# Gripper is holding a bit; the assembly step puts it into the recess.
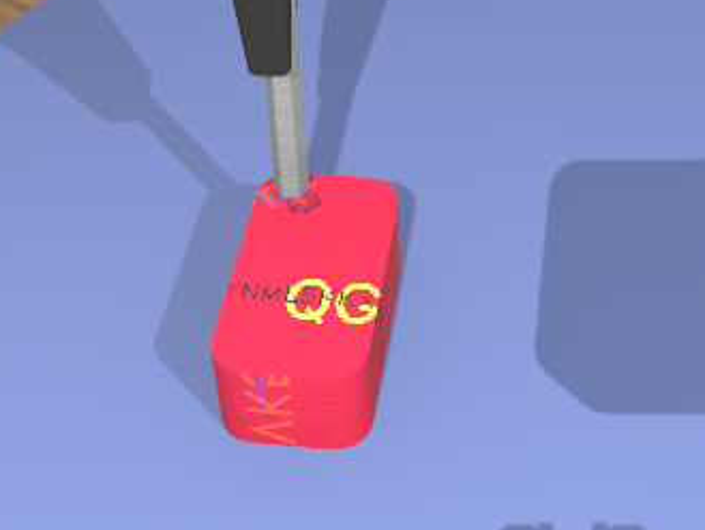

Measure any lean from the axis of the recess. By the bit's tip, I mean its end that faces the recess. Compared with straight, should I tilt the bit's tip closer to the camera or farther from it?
Farther from the camera.

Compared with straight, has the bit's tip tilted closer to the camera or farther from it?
Closer to the camera.

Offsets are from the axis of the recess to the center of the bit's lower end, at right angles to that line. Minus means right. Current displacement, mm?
2 mm

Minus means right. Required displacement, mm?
-2 mm

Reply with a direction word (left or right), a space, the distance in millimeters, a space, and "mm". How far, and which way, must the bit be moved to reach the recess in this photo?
right 2 mm

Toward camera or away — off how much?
3 mm away from the camera.

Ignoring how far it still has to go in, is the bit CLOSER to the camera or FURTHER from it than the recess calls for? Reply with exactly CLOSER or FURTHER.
FURTHER

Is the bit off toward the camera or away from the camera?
away from the camera
